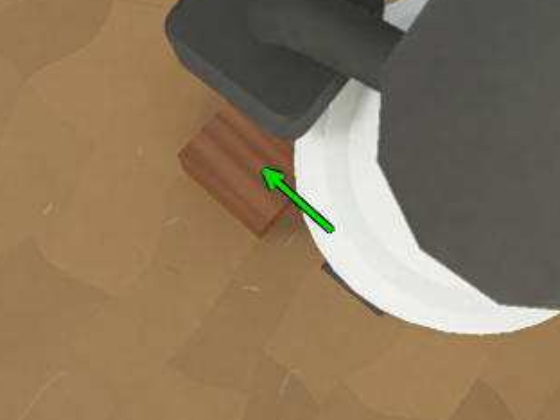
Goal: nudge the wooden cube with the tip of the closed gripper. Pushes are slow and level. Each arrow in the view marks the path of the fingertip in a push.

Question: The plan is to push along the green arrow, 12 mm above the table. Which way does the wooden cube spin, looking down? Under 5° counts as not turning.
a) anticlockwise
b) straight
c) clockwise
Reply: b
